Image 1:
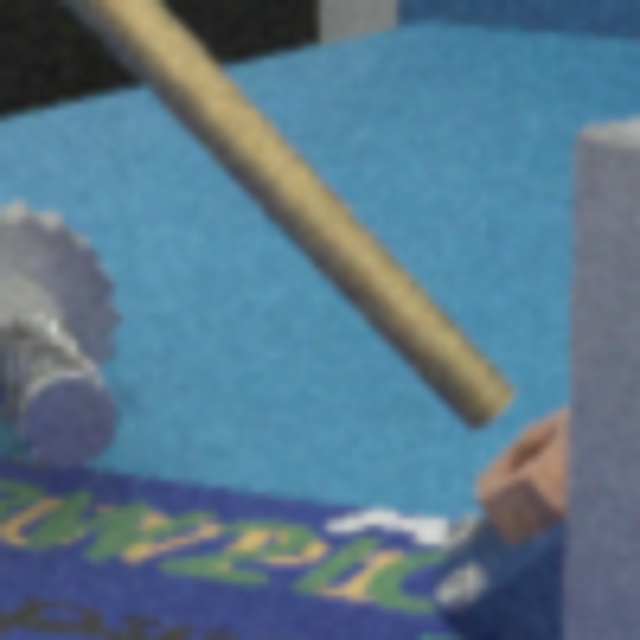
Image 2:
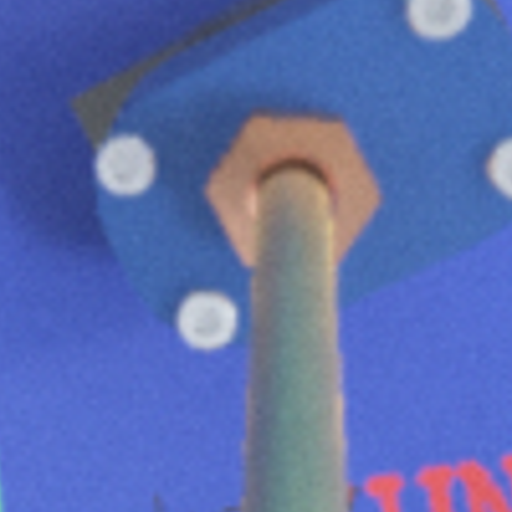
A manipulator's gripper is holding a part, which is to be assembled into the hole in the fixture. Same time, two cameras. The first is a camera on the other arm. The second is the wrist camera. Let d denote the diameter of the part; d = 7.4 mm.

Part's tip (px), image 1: (491, 408)
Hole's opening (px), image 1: (526, 451)
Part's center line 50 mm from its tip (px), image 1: (199, 94)
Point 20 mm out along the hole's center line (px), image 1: (421, 323)
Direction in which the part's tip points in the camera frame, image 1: [0.66, 0.65, 0.38]
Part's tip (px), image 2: (292, 206)
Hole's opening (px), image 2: (292, 194)
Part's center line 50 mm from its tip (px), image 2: (294, 382)
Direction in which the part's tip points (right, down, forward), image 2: [0.16, -0.24, 0.96]
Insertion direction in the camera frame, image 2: [0.16, -0.14, 0.98]
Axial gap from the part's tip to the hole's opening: 7 mm
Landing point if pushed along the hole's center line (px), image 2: (292, 194)
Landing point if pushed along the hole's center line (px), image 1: (526, 451)
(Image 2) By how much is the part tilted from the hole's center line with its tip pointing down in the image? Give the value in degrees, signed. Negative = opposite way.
-6
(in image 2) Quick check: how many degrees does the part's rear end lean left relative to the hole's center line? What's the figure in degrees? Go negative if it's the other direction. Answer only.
0
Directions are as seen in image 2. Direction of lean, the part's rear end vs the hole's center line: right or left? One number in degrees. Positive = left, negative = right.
0
